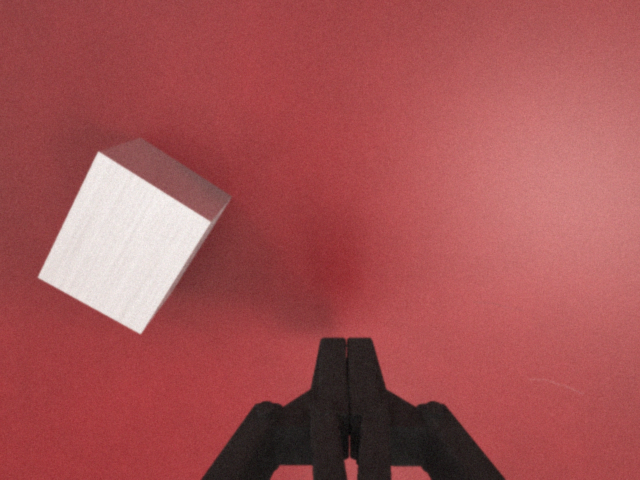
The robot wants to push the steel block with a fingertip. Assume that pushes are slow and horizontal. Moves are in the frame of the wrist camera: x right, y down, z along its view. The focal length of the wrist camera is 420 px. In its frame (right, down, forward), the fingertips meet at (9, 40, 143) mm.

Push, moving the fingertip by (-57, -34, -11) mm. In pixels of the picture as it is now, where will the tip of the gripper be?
(165, 259)

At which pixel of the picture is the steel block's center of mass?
(140, 234)

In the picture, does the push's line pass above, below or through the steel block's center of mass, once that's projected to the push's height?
Through it

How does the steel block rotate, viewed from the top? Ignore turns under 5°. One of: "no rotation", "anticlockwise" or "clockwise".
no rotation
